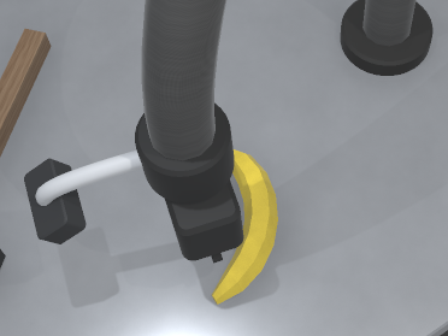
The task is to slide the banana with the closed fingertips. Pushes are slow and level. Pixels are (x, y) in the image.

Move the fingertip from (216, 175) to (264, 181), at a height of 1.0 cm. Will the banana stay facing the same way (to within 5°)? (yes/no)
no
